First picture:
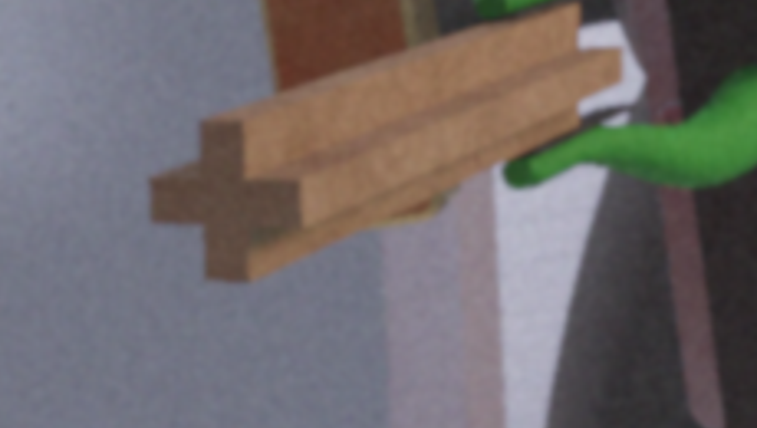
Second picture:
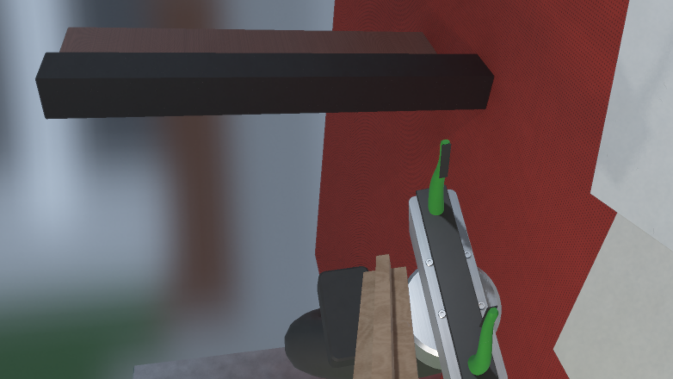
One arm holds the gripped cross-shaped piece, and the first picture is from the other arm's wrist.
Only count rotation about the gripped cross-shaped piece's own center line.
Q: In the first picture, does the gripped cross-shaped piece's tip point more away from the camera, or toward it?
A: toward
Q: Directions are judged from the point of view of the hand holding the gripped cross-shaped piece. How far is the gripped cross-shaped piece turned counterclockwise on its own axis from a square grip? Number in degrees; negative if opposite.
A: 8
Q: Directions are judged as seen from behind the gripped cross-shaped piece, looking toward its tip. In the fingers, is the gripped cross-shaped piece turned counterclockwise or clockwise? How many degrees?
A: counterclockwise, 8°
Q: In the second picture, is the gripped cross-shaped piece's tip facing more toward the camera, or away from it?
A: away
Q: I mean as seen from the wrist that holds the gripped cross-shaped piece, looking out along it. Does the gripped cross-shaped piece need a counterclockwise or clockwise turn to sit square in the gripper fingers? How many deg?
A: clockwise, 8°
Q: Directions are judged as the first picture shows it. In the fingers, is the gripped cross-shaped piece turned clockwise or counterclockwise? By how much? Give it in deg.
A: clockwise, 8°
